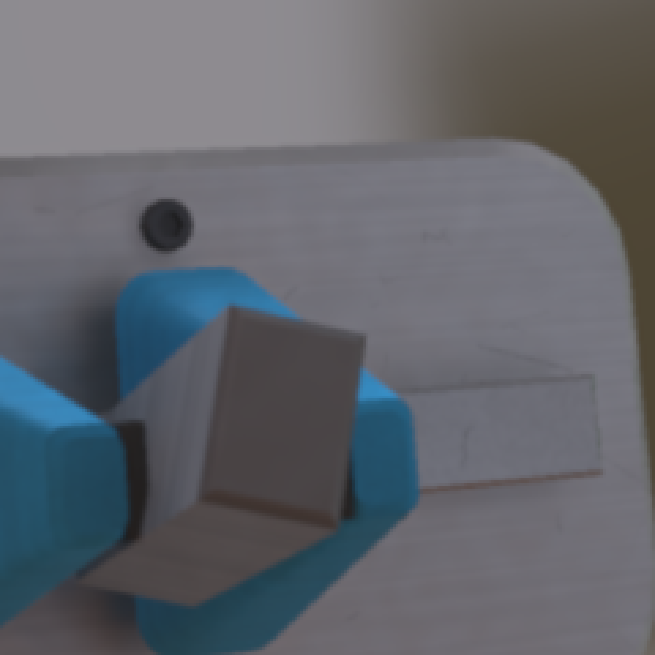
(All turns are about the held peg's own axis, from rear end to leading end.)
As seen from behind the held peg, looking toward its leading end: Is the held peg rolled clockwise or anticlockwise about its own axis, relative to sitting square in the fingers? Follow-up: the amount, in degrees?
18.1° anticlockwise
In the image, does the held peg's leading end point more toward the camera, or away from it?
Toward
